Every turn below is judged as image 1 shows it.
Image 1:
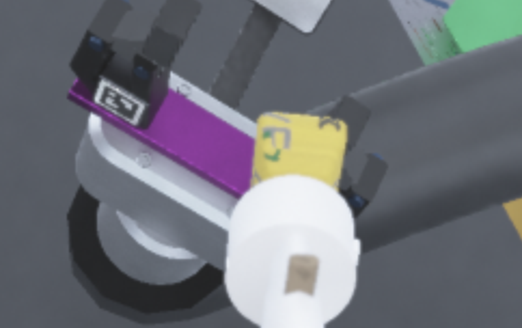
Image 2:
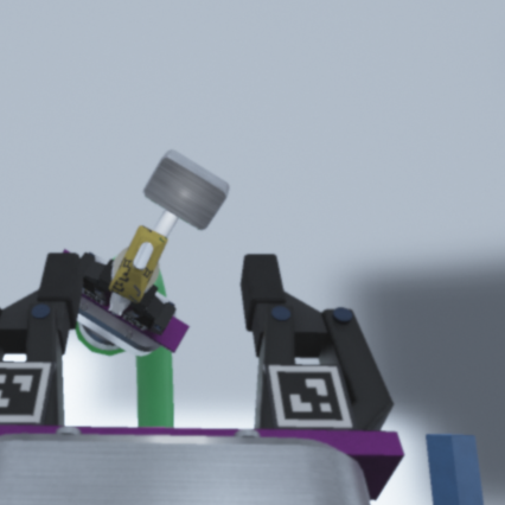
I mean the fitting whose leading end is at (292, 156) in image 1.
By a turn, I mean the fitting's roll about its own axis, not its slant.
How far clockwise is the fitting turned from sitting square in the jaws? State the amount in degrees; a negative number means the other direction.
+7
